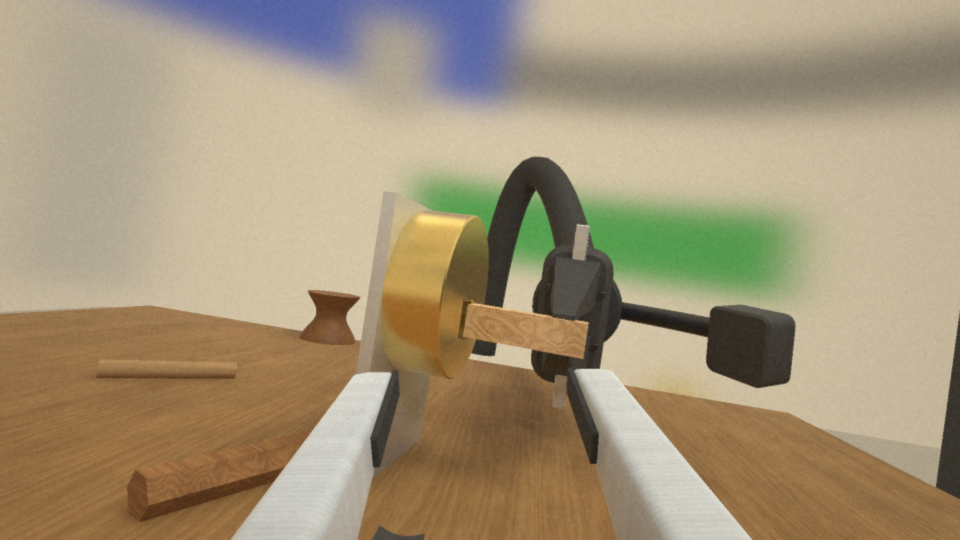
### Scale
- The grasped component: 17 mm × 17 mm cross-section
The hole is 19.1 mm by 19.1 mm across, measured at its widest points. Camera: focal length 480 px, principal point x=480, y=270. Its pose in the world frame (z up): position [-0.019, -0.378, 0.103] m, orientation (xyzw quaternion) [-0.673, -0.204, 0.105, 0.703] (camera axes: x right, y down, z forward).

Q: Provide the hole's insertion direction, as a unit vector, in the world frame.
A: [-0.98, -0.20, 0.00]
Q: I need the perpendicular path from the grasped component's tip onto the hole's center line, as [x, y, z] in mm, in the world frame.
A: [1.3, -6.6, 0.2]
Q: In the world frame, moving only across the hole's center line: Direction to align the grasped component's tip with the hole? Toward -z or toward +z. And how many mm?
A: +z, 0.2 mm
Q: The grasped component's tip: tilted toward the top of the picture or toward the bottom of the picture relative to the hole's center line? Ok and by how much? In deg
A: 0°
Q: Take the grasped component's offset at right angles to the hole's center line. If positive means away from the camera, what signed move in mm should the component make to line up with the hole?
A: -6.8 mm
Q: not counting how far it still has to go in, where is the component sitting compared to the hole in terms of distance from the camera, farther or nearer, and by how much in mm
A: farther, 6.8 mm
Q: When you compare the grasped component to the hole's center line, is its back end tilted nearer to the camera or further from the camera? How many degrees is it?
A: Further, 1°
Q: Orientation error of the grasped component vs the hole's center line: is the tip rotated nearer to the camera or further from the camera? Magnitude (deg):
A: Nearer, 1°
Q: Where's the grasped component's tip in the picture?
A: x=469, y=319
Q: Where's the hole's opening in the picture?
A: x=465, y=319
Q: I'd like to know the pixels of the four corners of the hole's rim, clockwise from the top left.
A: x=463, y=301, x=473, y=301, x=467, y=336, x=457, y=340
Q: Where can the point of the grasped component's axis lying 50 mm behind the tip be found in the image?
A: x=564, y=336
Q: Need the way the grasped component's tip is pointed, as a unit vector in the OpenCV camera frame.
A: [-0.96, -0.14, 0.23]
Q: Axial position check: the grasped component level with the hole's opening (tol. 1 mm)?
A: Yes
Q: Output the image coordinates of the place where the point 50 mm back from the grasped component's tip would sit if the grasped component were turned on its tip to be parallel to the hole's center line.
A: x=564, y=335
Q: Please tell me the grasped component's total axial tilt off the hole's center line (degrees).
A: 1°
